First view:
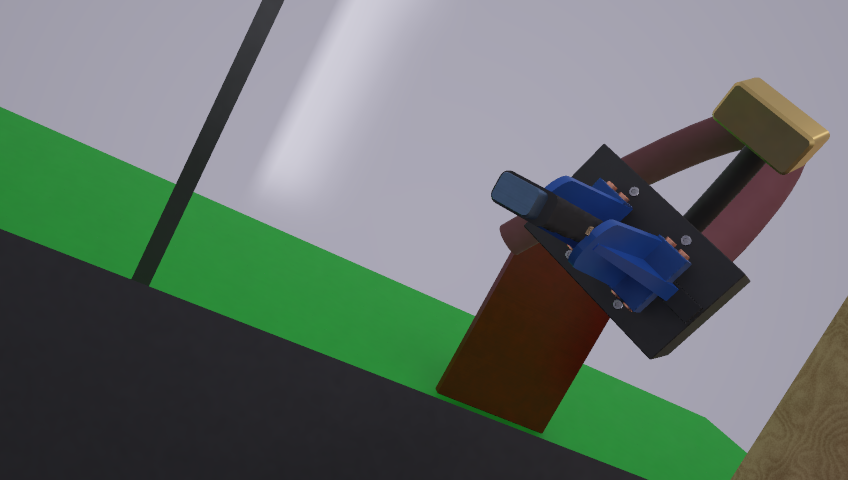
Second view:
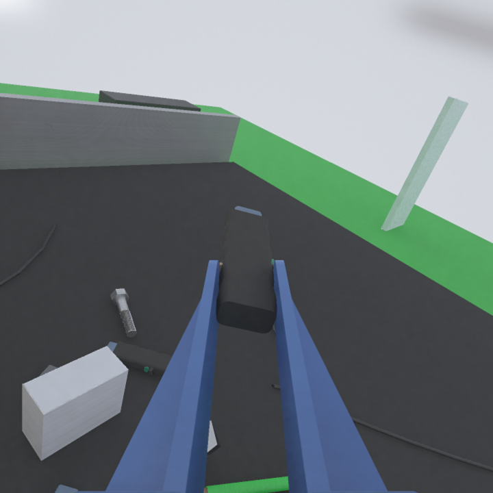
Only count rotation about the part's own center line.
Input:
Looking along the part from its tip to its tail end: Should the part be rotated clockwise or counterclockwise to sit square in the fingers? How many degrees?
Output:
Clockwise, 16.1°

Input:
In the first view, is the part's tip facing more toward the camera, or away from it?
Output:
Toward

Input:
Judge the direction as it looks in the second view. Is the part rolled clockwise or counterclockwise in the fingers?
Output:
Clockwise
